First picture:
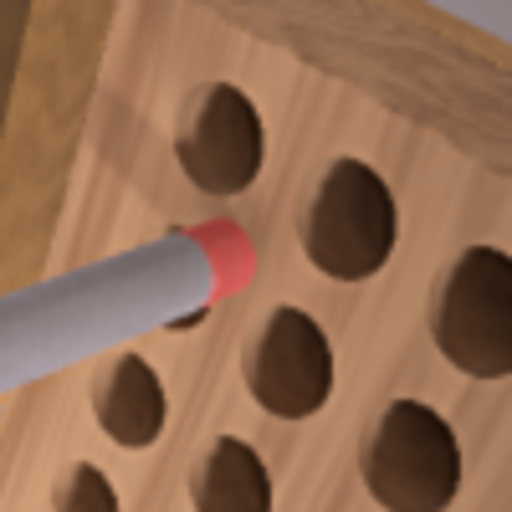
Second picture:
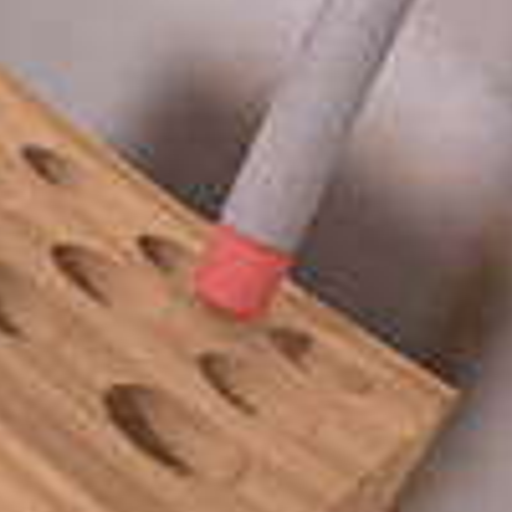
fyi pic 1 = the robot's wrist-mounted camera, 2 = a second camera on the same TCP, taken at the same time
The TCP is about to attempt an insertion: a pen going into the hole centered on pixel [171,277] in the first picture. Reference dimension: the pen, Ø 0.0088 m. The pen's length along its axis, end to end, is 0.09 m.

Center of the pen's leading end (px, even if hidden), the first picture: x=231, y=252
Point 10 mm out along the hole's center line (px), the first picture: x=119, y=292
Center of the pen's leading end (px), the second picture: x=225, y=304
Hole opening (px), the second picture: x=187, y=267
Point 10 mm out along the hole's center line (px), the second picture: x=228, y=195
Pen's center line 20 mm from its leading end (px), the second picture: x=301, y=140
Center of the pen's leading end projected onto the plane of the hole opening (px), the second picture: x=218, y=316
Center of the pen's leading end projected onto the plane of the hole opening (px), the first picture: x=239, y=250

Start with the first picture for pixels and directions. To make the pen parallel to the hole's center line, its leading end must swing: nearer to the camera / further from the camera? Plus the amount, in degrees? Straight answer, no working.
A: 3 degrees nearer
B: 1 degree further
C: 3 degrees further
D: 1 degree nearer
C

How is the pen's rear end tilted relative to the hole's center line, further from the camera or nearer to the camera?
Further

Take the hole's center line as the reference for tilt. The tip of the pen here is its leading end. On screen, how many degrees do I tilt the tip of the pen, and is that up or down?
4°, down

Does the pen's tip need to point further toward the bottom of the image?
Yes

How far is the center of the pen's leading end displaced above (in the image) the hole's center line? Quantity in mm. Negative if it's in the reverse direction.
1

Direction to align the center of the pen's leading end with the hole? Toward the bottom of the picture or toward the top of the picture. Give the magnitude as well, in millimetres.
1 mm down

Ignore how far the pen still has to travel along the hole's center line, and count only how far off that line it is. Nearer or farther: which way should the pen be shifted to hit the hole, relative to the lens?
Farther

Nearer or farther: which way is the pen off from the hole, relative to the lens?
Nearer
